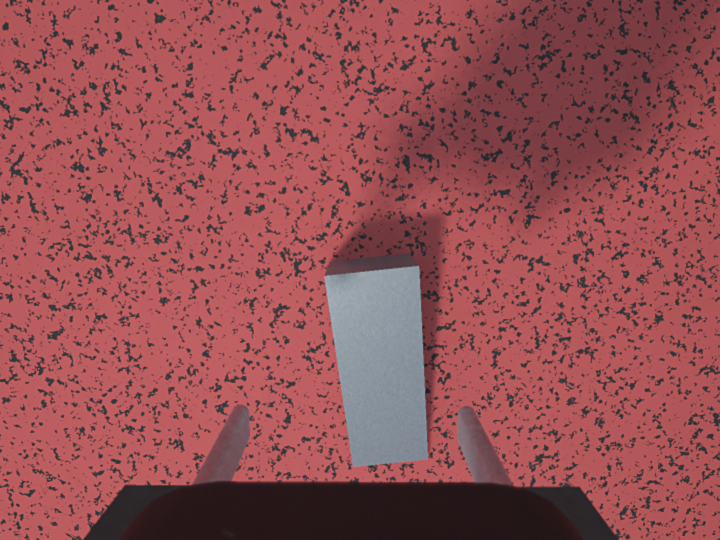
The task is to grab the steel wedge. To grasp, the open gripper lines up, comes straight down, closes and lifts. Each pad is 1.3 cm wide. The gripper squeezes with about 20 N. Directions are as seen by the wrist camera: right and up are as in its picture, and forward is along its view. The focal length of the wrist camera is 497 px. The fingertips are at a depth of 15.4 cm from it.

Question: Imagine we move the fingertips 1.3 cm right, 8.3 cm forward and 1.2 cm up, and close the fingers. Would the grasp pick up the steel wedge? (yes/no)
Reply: yes

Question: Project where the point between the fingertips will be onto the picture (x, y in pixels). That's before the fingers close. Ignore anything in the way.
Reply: (382, 345)
